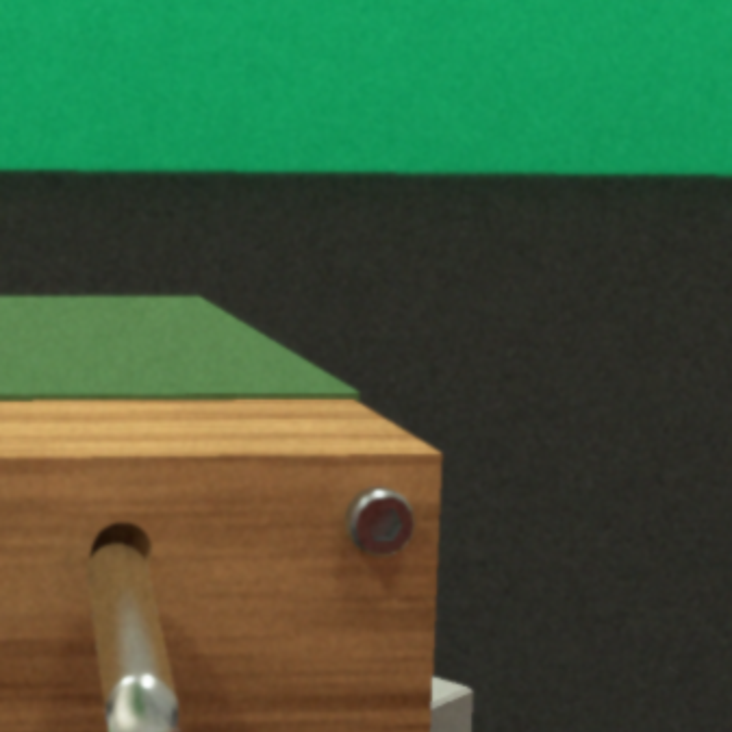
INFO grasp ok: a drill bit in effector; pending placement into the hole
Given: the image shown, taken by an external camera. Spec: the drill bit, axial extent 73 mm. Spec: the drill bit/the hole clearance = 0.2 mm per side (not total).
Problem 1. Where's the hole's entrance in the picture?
(121, 553)
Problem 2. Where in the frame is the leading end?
(117, 572)
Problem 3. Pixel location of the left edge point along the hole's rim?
(90, 554)
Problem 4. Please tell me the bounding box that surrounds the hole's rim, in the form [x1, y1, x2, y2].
[90, 522, 152, 584]
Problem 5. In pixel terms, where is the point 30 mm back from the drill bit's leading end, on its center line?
(140, 699)
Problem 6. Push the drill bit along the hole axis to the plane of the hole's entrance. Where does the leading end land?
(110, 565)
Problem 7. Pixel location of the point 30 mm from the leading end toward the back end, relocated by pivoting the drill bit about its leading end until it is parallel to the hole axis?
(241, 701)
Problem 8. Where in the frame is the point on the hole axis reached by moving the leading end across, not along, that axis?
(128, 560)
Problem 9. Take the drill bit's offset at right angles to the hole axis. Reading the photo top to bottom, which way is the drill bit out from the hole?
Toward the bottom
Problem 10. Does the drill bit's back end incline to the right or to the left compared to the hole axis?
left
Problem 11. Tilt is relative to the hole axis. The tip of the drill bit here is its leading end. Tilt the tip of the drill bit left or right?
Left
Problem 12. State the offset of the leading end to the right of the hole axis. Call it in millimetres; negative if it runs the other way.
-0.9
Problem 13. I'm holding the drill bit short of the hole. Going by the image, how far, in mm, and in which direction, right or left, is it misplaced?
0.9 mm, left
